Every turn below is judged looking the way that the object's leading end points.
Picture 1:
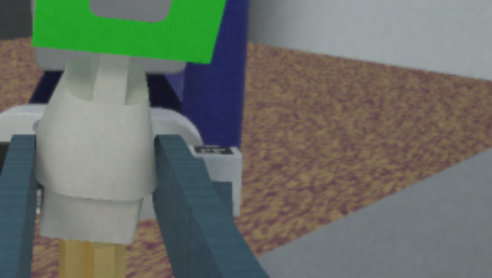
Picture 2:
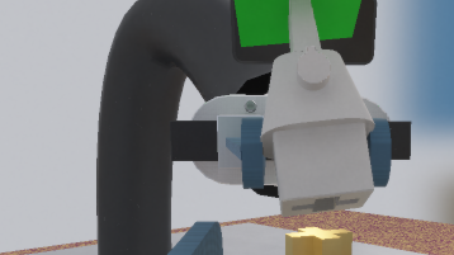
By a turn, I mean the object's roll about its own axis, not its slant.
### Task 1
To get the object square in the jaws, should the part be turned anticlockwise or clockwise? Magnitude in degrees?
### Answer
1.0° anticlockwise
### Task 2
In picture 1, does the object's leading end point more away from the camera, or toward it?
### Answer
away
